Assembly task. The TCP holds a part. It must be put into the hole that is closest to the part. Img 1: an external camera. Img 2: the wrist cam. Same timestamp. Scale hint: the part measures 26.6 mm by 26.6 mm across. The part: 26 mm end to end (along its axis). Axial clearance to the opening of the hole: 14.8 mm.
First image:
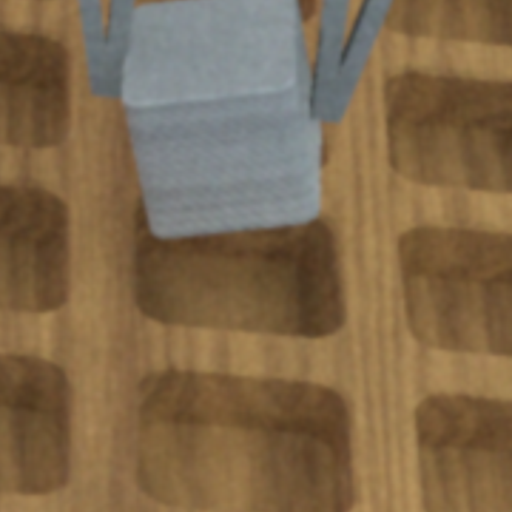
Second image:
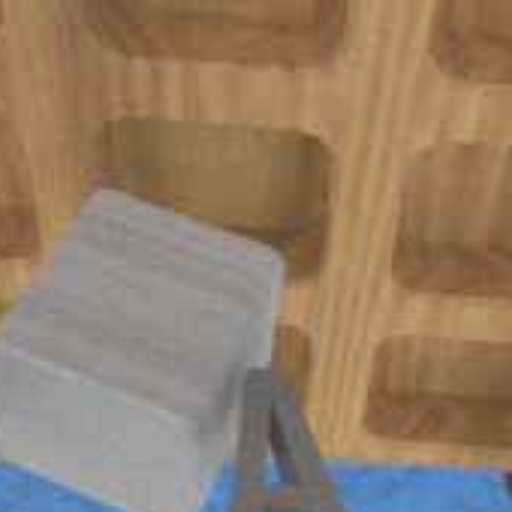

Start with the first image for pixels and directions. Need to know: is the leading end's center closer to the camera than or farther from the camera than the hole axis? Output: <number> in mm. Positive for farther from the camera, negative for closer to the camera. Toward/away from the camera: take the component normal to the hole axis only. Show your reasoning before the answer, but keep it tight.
The first image: leading end at [236, 180], hole at [237, 263]
The second image: leading end at [185, 280], hole at [213, 210]
Let g be the gap along the axis, d the offset away from the first image's camera, and s the offset to the right in the first image
s ≈ -2.4 mm
In the first image it looks 12.8 mm out along the axis: 0.8 g + 0.61 d = 12.8
In the second image it looks 9.7 mm out along the axis: 0.74 g - 0.67 d + 0.02 s = 9.7
Solving: g = 14.7 mm, d = 1.7 mm
Answer: +1.7
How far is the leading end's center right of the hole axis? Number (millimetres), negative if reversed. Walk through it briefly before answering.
Leading end at [236, 180], hole at [237, 263]
Gap along the axis ≈ 14.8 mm
Pushed straight in, it lands at [223, 254]
Its miss has a component of 14.9 px left
Scale that way ≈ 6.28 px/mm
Offset = 14.9 / 6.28 = 2.4 mm
Answer: -2.4
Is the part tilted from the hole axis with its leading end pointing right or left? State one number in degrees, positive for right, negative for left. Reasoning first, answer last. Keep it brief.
Leading end at [236, 180]
20 mm back along its center line: [216, 78]
If it were straight, that would be at [255, 77]
The difference has a component of 37.7 px left
At about 6.49 px/mm, that's 37.7 / 6.49 = 5.8 mm
Its tail end leans asin(5.8 / 20) = 17° that way, so its leading end points right
Answer: +17
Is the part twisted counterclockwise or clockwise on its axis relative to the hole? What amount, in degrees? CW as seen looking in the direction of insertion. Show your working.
Across its leading end, its midline runs from [156, 189] to [318, 171]
Matched to the hole, that would run from [155, 192] to [318, 168]
So it's rolled about 3° clockwise
Answer: 3° clockwise
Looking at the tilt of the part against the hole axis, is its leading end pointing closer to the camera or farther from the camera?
Farther
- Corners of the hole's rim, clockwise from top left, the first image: [134, 192], [333, 211], [343, 337], [136, 318]
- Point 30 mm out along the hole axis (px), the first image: [264, 111]
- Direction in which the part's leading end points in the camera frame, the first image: [0.16, 0.76, 0.63]
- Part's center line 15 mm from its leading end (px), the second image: [134, 368]
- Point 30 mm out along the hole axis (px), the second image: [186, 388]
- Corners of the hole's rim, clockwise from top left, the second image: [93, 119], [334, 137], [318, 289], [110, 272]
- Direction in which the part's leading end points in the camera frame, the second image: [0.36, -0.62, 0.70]
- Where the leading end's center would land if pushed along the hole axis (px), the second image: [199, 199]
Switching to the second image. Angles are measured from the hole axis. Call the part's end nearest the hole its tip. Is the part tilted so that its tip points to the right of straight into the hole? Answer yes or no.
yes
